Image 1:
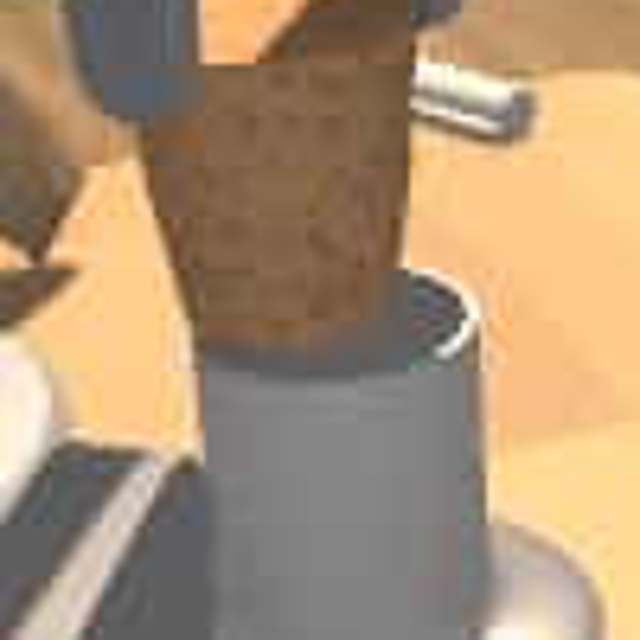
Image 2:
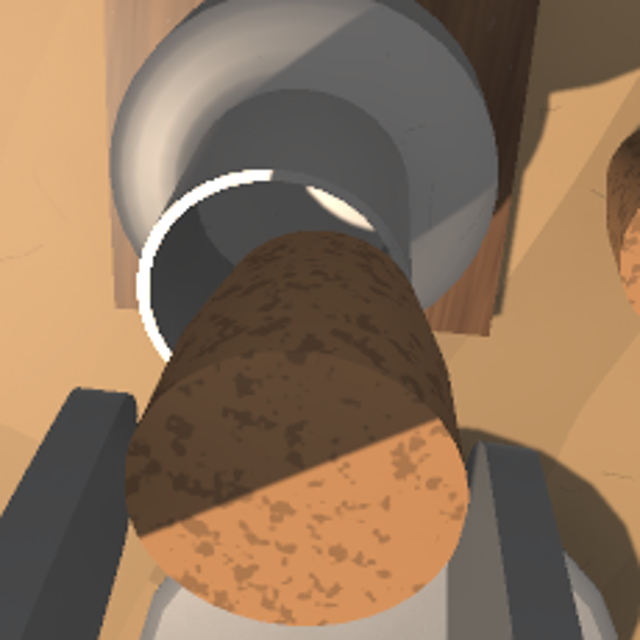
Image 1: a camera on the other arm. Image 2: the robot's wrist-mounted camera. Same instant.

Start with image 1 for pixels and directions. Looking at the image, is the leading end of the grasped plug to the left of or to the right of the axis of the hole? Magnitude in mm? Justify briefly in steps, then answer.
Leading end at (289, 304), hole at (333, 319)
Gap along the axis ≈ 4.0 mm
Pushed straight in, it lands at (292, 335)
Its miss has a component of 42.8 px left
Scale that way ≈ 8.48 px/mm
Offset = 42.8 / 8.48 = 5.0 mm
Answer: Left, 5.0 mm
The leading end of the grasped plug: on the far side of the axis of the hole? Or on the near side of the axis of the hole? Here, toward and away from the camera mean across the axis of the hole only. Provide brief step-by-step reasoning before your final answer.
Image 1: leading end at (289, 304), hole at (333, 319)
Image 2: leading end at (318, 323), hole at (273, 298)
Let g be the gap along the axis, d the offset away from image 1's camera, and s the offset to the right in image 1
s ≈ -5.0 mm
In image 1 it looks 2.2 mm out along the axis: 0.91 g + 0.42 d = 2.2
In image 2 it looks 1.7 mm out along the axis: 0.46 g + 0.76 d - 0.46 s = 1.7
Solving: g = 3.9 mm, d = -3.1 mm
Answer: Near side
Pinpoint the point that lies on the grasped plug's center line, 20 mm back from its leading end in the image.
(277, 144)
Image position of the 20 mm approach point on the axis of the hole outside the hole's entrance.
(322, 163)
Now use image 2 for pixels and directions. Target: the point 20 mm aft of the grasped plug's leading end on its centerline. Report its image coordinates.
(306, 412)
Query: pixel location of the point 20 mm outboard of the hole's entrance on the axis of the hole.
(254, 382)
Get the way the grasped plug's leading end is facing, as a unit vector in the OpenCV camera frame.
[0.06, -0.65, 0.76]
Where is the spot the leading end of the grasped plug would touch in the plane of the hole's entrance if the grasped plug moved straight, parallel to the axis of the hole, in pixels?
(320, 307)
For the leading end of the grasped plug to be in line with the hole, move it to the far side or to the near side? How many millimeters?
Near side, 0.1 mm
